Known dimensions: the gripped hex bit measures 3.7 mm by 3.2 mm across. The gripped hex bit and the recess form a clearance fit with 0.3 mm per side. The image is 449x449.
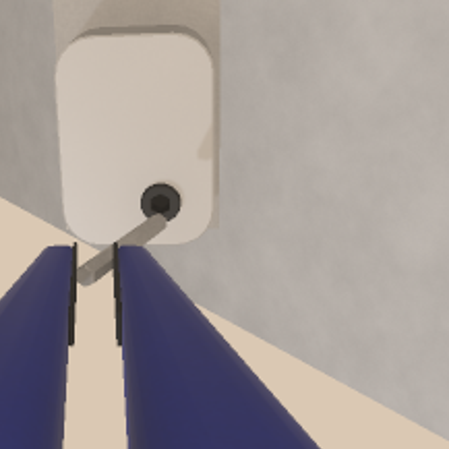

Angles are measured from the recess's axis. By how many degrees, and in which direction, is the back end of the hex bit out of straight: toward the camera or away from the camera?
3°, toward the camera
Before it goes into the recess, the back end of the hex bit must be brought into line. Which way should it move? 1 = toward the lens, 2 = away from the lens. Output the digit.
2
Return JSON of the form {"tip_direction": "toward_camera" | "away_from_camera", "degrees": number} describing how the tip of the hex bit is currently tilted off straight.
{"tip_direction": "away_from_camera", "degrees": 3}
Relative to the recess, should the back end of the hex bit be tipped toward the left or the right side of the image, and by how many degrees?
Toward the right side, 18 degrees
